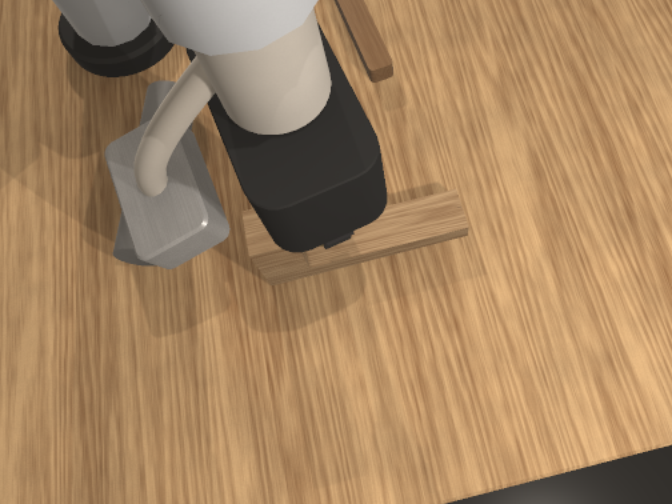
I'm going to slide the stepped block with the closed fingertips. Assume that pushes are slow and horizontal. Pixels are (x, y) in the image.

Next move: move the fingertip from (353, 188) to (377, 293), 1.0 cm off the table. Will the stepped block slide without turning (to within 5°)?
No
